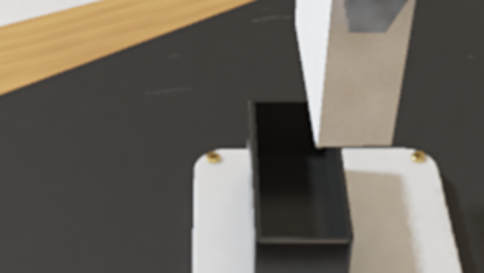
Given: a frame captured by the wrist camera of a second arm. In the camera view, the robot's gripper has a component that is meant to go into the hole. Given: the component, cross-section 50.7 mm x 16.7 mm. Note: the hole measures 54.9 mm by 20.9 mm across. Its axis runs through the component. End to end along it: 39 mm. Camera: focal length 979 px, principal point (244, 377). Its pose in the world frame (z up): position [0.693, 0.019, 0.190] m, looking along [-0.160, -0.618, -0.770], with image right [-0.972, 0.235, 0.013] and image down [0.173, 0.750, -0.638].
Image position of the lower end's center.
(340, 79)
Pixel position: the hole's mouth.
(297, 164)
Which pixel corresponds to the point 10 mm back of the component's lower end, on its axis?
(344, 42)
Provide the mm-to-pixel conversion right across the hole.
3.9
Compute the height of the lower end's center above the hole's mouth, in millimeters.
24.6 mm
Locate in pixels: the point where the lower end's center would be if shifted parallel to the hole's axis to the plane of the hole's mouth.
(331, 162)
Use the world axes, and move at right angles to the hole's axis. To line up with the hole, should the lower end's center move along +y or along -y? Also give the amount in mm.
-y, 1.1 mm
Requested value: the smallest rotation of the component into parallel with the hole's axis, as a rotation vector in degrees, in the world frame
[1, 0, 0]
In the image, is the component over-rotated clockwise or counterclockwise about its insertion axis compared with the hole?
counterclockwise
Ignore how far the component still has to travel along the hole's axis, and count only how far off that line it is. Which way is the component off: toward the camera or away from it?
Away from the camera, 1.8 mm.
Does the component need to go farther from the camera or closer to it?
Closer to the camera, by 1.8 mm.
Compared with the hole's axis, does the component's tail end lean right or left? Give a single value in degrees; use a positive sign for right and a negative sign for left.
0
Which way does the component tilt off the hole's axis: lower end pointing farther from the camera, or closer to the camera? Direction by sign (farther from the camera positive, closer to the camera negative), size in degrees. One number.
1
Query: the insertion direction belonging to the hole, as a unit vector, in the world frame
[0.00, 0.00, -1.00]
